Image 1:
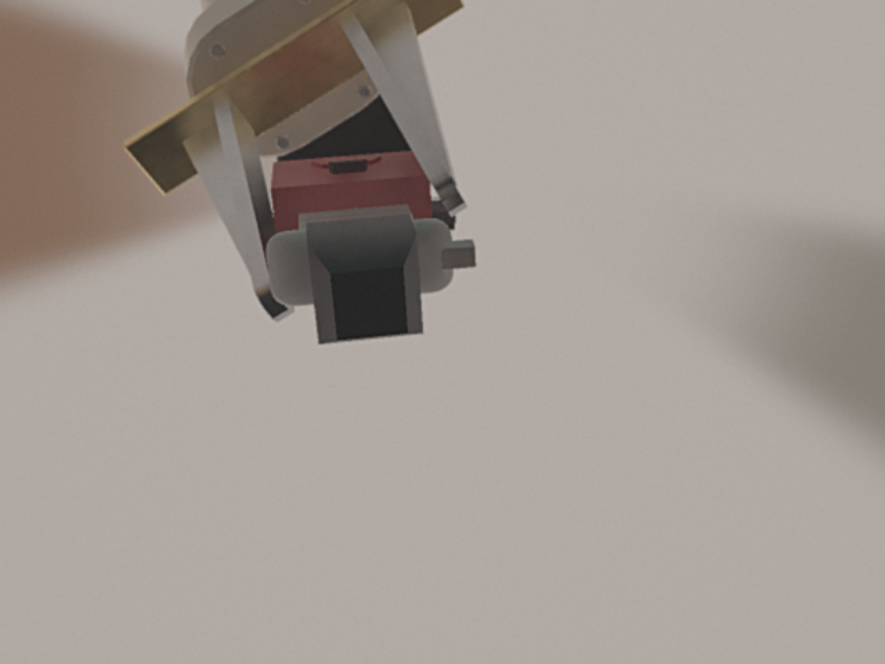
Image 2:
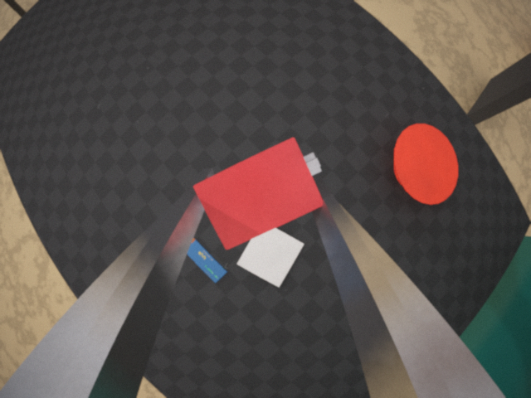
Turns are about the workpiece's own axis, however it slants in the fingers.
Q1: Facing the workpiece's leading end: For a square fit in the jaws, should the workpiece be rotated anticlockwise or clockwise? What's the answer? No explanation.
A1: Anticlockwise
